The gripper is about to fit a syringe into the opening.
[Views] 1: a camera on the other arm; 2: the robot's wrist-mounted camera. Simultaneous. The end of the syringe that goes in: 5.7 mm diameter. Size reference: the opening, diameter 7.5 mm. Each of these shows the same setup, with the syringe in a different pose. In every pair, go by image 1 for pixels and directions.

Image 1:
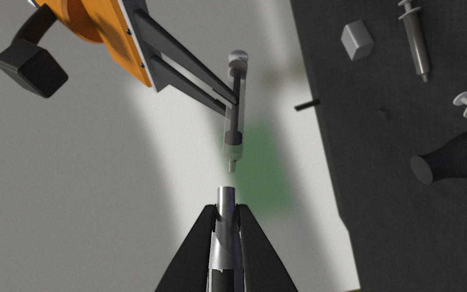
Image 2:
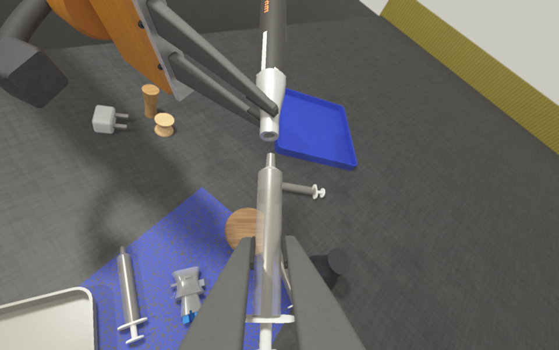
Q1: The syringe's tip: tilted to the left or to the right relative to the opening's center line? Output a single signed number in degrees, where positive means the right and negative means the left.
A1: -4
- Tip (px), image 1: (231, 173)
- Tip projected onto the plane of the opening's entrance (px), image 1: (231, 189)

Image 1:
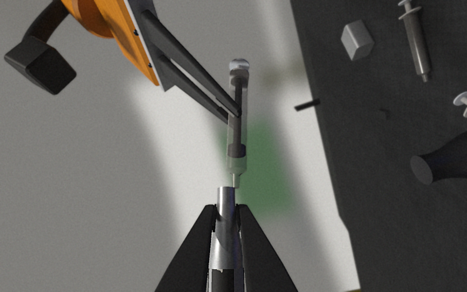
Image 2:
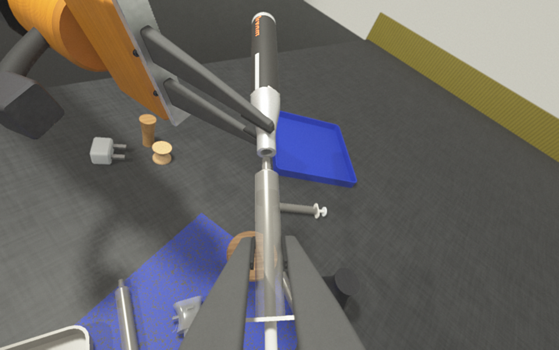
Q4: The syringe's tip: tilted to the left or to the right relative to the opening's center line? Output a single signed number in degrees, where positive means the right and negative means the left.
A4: -3
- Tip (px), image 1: (235, 187)
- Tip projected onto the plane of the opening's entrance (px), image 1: (235, 188)

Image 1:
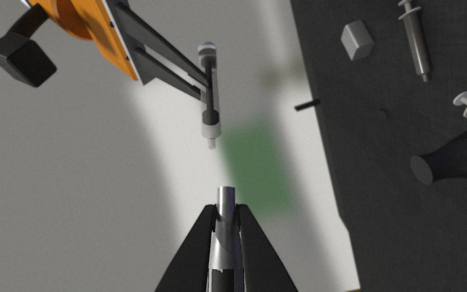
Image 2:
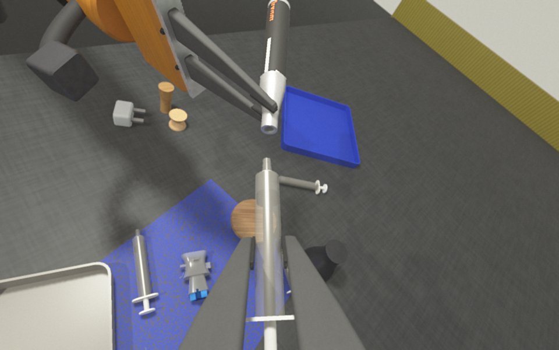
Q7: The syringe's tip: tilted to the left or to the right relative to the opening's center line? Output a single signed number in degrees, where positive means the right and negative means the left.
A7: 4
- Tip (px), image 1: (212, 147)
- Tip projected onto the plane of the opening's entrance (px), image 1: (210, 188)

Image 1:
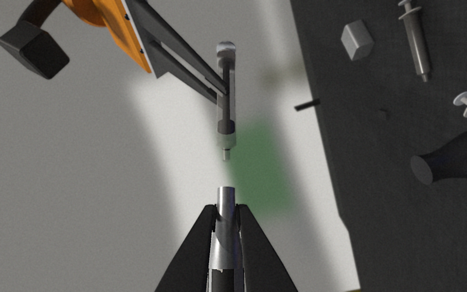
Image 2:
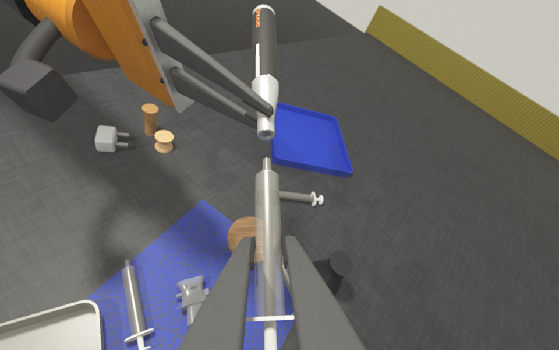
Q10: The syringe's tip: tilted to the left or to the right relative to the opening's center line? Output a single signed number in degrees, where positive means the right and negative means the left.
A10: 0
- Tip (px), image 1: (226, 160)
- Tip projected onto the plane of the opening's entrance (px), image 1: (226, 188)
